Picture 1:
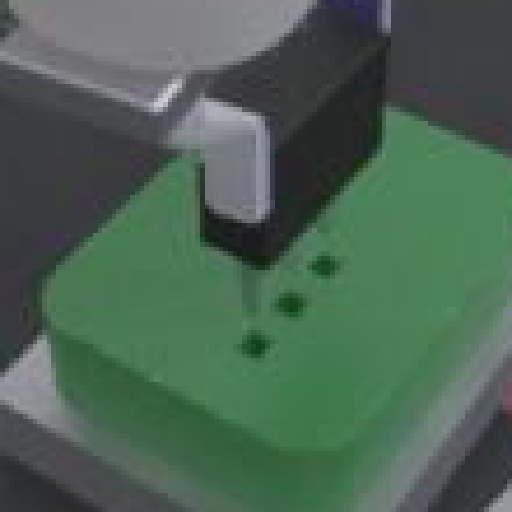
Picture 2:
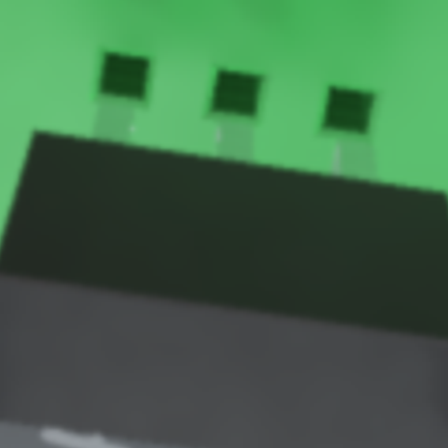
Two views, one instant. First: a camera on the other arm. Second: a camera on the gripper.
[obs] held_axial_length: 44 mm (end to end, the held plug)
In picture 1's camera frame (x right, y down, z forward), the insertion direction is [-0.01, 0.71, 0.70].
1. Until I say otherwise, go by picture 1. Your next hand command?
It's lined up and straight, so push it straight in.
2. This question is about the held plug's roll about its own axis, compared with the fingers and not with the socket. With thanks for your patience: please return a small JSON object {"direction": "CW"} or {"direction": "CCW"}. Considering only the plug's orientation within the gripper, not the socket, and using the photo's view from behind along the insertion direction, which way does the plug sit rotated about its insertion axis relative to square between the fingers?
{"direction": "CW"}
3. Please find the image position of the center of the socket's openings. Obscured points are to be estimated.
[290, 302]
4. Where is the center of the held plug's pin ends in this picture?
[292, 266]
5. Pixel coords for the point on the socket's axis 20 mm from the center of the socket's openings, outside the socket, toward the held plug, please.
[291, 225]
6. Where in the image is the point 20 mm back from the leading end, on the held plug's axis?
[294, 185]
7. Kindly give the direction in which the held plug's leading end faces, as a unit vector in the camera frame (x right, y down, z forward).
[-0.01, 0.71, 0.70]
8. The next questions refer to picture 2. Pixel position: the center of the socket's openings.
[236, 95]
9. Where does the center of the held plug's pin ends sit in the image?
[233, 139]
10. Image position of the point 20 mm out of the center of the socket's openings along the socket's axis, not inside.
[232, 181]
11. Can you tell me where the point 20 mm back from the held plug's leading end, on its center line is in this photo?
[230, 234]
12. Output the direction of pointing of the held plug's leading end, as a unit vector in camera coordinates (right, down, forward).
[0.03, -0.43, 0.90]
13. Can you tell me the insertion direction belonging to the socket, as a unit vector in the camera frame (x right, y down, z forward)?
[0.03, -0.43, 0.90]
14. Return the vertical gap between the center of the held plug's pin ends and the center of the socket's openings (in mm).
10
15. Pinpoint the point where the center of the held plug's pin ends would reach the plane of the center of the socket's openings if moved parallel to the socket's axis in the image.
[235, 99]
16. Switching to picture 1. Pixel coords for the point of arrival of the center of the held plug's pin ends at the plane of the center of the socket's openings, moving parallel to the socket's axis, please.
[292, 303]
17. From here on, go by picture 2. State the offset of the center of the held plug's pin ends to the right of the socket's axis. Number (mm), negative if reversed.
0
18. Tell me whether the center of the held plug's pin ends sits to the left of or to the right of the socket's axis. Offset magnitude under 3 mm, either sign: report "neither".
neither
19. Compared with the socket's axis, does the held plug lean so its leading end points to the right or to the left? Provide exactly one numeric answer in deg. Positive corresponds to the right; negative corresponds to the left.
0
